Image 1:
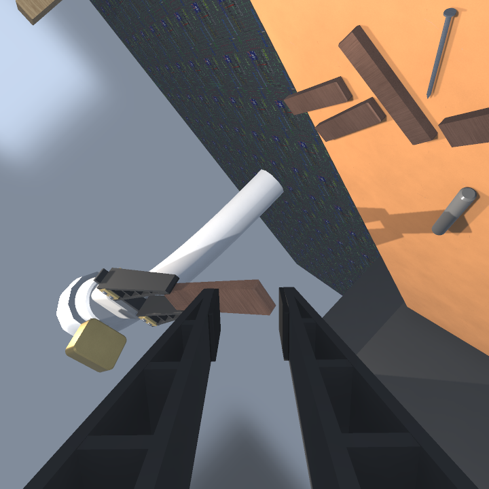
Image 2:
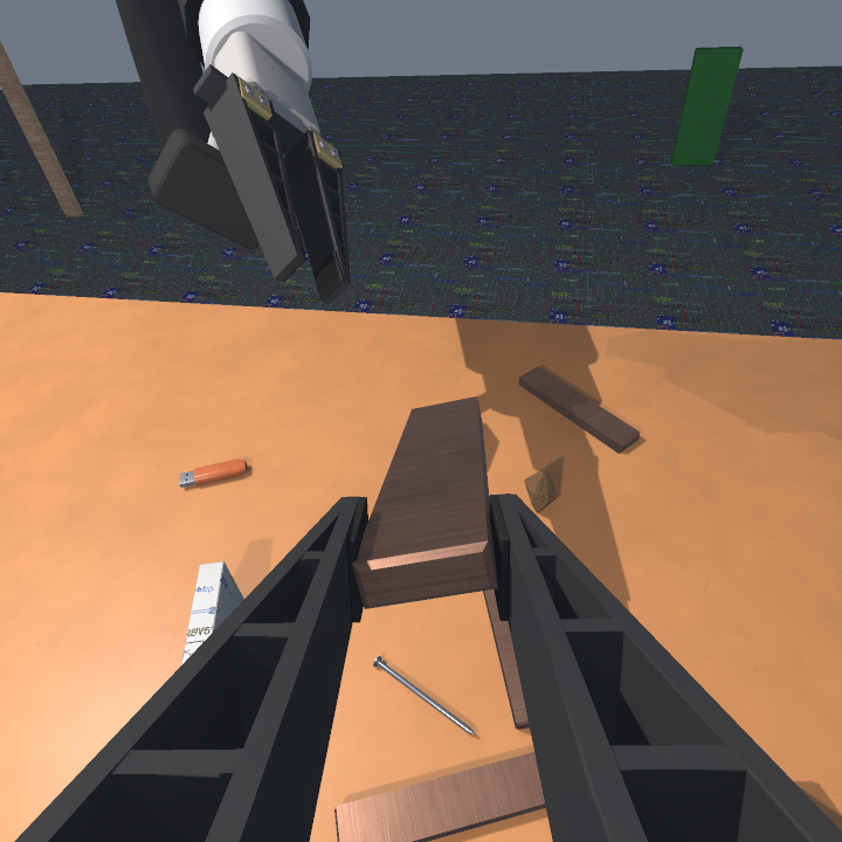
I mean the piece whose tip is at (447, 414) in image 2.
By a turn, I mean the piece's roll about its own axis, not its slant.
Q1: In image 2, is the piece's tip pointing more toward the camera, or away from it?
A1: away
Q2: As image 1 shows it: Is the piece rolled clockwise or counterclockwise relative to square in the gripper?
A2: clockwise
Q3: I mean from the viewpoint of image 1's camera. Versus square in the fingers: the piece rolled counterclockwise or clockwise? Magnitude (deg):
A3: clockwise, 11 deg
